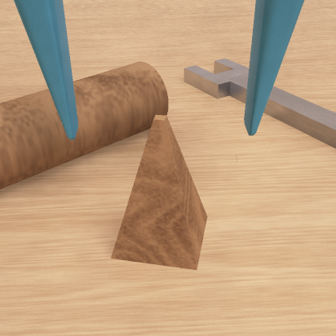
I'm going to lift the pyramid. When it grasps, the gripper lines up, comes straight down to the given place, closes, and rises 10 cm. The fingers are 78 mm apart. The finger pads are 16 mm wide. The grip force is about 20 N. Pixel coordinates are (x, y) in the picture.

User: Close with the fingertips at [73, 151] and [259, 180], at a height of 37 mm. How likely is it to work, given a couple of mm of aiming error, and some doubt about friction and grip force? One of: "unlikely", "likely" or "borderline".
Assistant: likely
